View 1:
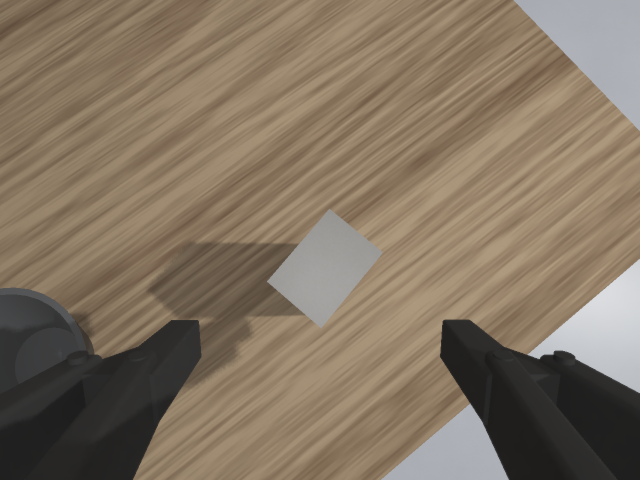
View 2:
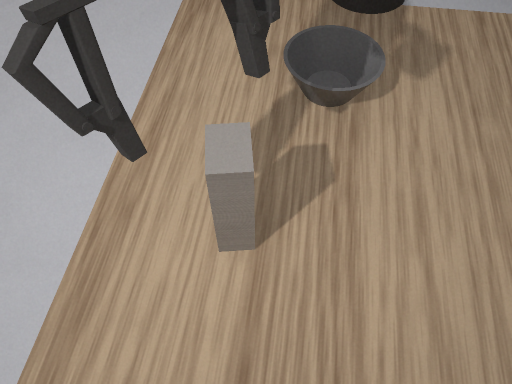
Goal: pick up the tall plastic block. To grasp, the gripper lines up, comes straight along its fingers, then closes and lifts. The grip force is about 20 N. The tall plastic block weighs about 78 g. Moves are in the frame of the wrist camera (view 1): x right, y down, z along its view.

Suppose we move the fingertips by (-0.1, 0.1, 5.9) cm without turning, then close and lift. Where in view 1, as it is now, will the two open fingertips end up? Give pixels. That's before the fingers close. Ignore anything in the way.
(237, 308) and (398, 308)

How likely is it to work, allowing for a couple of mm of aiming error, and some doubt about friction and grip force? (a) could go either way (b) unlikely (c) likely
b

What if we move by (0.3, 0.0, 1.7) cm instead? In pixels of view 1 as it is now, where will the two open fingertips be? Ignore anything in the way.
(222, 327) and (433, 326)

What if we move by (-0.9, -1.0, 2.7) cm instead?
(200, 297) and (395, 297)
